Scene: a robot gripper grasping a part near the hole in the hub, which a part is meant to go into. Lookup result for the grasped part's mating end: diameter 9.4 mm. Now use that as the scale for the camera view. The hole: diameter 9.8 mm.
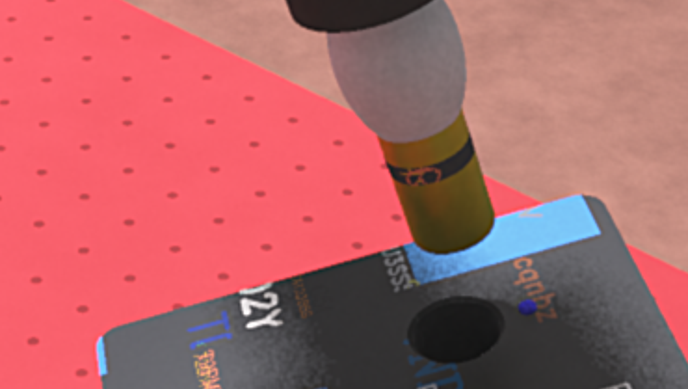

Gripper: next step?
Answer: Swing the part's rear end 5° right and 5° towards the camera, pivoting on its tip. Move the part 2.2 mm left and 3.8 mm towards the camera. Then slide it straight in.
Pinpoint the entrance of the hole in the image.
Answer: [455, 329]
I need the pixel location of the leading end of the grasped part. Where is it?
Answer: [454, 229]
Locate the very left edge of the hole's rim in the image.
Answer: [412, 338]
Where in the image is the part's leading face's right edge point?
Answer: [494, 217]
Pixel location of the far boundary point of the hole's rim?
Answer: [449, 300]
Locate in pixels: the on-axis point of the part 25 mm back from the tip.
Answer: [390, 34]
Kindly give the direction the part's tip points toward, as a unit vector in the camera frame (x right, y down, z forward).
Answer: [0.33, 0.81, 0.49]
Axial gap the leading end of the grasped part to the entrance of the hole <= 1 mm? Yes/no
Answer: No
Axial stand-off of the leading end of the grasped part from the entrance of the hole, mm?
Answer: 10.8 mm
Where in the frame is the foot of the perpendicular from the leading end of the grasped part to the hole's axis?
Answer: [439, 256]
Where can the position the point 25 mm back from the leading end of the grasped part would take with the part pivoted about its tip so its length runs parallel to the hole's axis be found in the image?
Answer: [413, 40]
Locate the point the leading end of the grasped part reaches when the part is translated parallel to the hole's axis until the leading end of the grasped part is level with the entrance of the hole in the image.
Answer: [470, 302]
